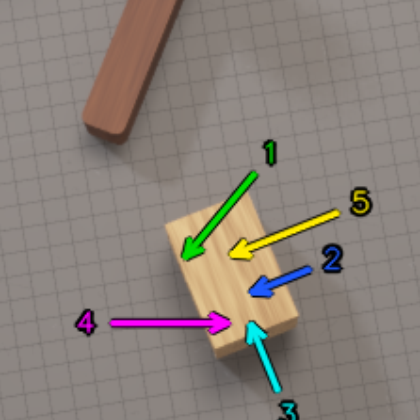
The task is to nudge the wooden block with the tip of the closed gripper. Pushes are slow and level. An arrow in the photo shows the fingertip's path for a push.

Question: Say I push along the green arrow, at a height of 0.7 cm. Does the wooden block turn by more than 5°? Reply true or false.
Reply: true
